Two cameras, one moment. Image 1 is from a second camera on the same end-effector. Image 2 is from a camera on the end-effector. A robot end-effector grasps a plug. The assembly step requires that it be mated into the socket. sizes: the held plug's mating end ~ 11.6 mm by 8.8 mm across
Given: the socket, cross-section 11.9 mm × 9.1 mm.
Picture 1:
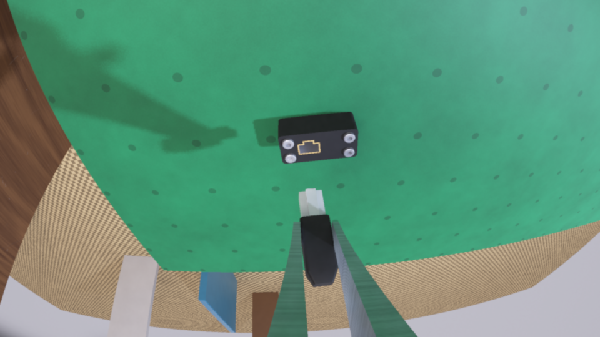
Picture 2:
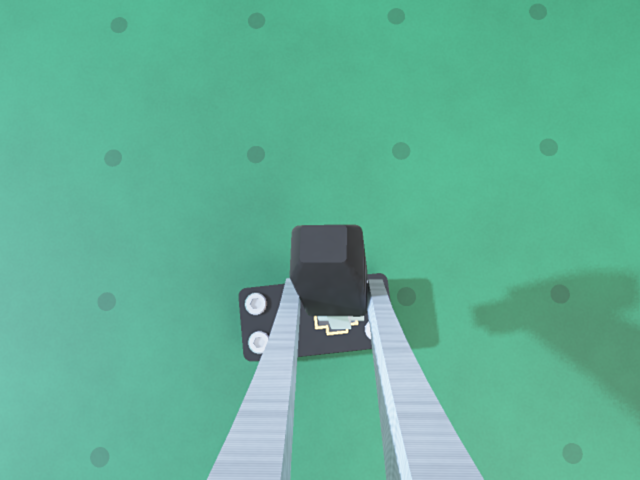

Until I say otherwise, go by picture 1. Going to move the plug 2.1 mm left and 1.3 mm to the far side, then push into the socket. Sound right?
Not yet. That move goes the wrong way. Tilt the plug's tail end 3° left and 11° to the near side, pivoting on its tip. Twist it 7° counterclockwise, as seen from its tail end. Move the plug 2.1 mm right and 1.3 mm to the far side. Then slide it straight in.
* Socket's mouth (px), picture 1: (309, 148)
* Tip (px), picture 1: (309, 193)
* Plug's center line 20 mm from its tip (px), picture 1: (315, 229)
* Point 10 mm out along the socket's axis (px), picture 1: (310, 160)
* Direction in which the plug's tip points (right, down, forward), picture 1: [-0.12, -0.84, 0.53]
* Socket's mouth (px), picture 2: (335, 313)
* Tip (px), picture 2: (341, 308)
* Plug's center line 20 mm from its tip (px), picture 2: (335, 285)
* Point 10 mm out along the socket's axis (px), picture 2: (334, 311)
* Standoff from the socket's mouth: 35.5 mm
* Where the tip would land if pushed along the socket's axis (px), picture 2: (342, 316)
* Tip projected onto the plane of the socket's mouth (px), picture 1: (305, 147)
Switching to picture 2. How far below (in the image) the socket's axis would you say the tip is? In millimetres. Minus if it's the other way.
+1.1
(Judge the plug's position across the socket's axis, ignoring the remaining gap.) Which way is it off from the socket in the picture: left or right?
Right
